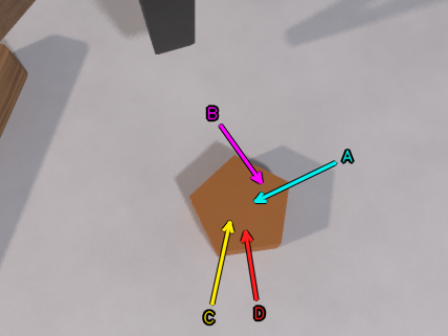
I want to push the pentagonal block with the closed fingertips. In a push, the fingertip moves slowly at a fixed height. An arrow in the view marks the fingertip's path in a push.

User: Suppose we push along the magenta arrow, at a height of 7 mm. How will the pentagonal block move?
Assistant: It slides, and turns clockwise by about 25° (seen from above).
